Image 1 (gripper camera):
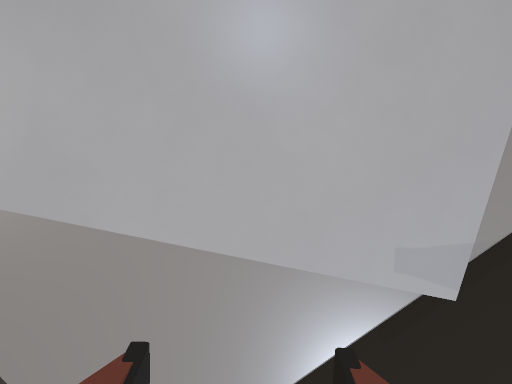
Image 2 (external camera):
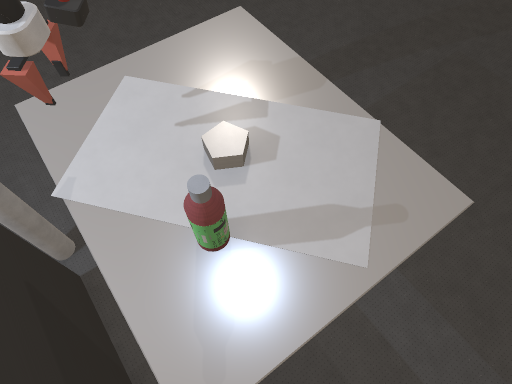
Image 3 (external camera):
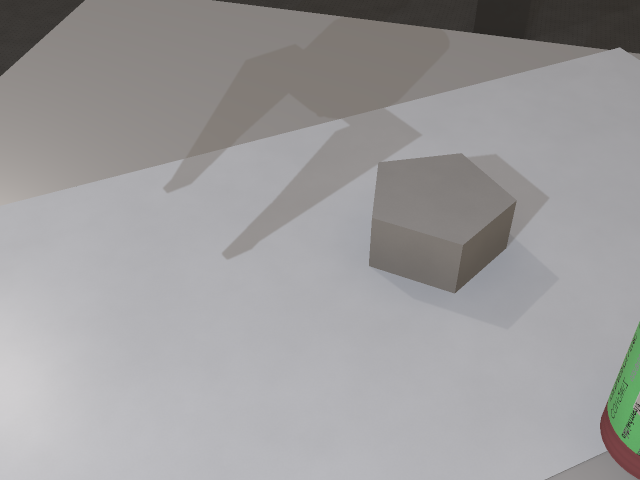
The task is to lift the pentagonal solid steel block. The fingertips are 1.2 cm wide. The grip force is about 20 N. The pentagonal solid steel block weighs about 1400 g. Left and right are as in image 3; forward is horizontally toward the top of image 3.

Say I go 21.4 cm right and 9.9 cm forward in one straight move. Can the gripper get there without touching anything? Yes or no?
Yes
